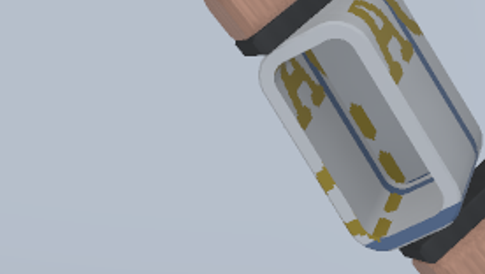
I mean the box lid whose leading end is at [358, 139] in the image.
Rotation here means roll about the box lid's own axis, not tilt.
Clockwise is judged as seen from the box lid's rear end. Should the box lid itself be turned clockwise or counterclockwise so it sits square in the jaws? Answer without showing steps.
Clockwise
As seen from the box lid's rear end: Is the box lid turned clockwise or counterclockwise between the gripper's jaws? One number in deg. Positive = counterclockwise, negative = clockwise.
7
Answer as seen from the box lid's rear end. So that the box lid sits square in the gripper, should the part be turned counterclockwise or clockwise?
Clockwise
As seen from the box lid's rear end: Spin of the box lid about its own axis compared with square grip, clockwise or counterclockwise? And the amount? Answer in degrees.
Counterclockwise, 7°
